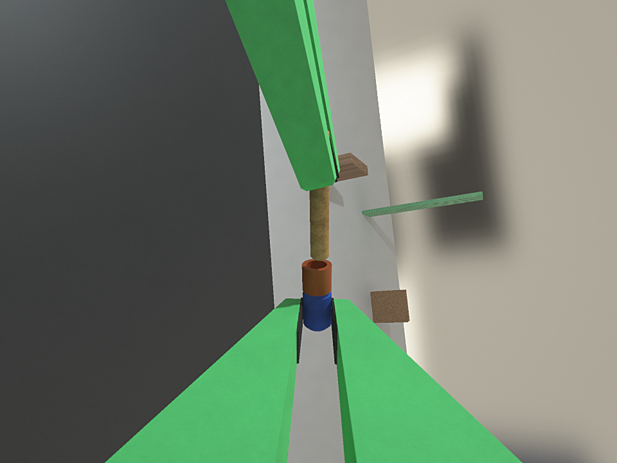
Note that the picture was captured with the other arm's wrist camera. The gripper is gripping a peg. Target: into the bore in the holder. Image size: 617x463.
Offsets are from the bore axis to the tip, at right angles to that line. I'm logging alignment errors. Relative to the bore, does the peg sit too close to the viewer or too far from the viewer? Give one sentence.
It sits too close to the viewer.

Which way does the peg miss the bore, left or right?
right

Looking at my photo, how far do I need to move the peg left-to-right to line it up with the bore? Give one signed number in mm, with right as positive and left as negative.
-1.0 mm
